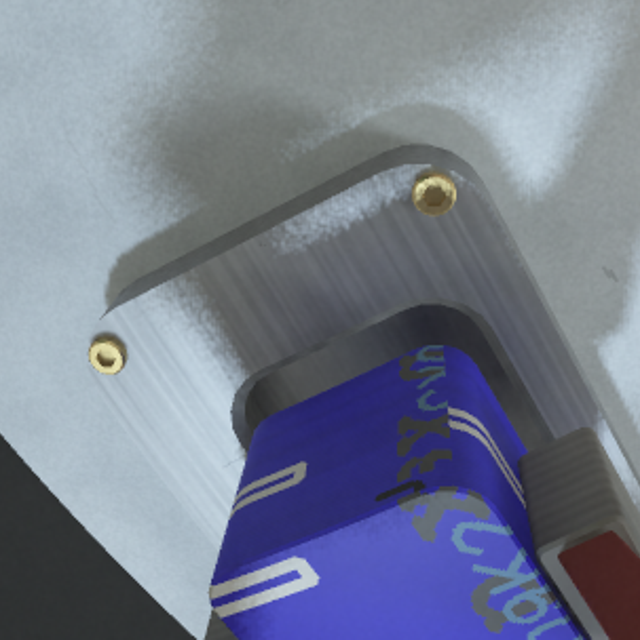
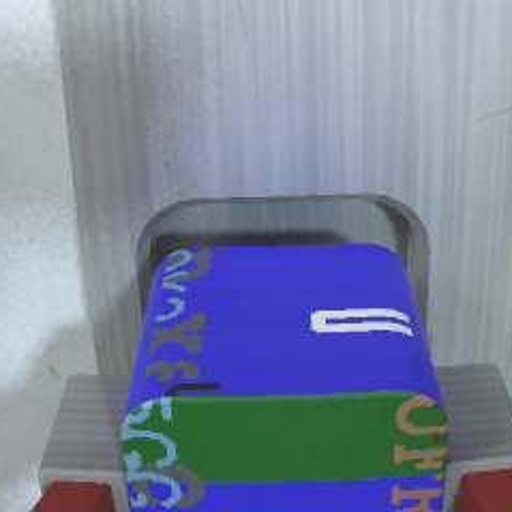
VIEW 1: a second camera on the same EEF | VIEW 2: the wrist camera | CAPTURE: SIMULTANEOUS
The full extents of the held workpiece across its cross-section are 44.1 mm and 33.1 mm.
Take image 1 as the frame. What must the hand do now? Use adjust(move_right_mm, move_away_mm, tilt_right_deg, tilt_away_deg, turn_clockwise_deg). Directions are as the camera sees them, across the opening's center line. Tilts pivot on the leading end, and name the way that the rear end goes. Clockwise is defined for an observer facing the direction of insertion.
adjust(-0.5, 0.2, 0, 0, 0)
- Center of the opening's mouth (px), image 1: (417, 475)
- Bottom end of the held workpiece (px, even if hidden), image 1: (421, 501)
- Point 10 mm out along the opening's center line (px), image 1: (417, 516)
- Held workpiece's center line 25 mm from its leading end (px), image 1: (424, 624)
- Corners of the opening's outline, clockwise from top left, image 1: (221, 399), (455, 290), (597, 534), (386, 619)
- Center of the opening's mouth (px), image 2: (285, 354)
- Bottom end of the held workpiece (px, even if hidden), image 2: (283, 381)
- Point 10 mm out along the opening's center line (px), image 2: (287, 395)
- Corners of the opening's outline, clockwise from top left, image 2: (143, 210), (419, 202), (406, 466), (171, 474)
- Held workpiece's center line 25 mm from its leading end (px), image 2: (286, 506)
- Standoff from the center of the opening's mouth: 6.8 mm
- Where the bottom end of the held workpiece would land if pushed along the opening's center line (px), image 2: (282, 353)
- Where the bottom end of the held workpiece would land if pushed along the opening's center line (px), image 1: (421, 474)
